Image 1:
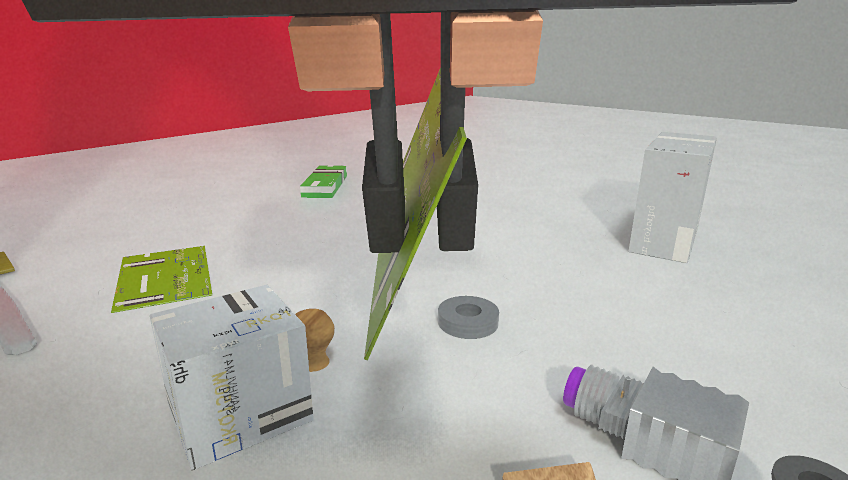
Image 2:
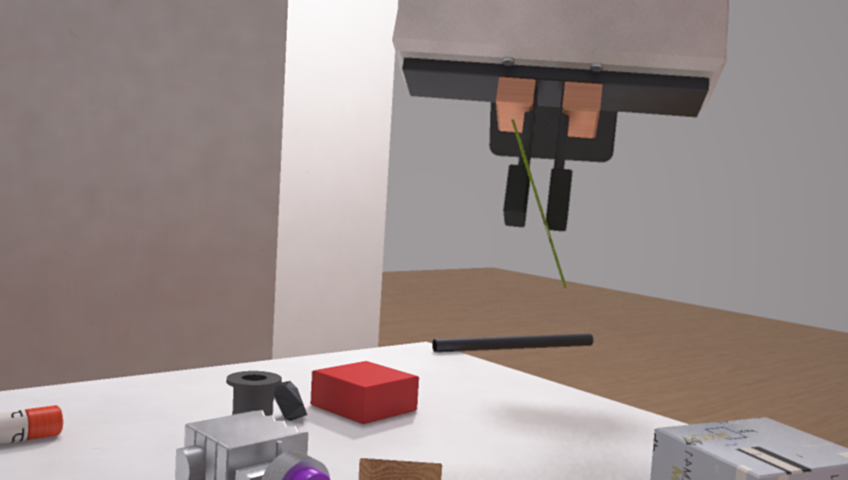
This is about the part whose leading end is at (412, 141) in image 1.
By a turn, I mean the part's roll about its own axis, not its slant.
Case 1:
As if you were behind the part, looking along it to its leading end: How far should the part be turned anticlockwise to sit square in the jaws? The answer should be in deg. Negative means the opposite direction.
23

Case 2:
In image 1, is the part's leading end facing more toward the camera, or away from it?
Away

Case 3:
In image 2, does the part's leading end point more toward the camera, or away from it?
Toward

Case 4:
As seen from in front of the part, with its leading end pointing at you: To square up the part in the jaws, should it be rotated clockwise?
Yes
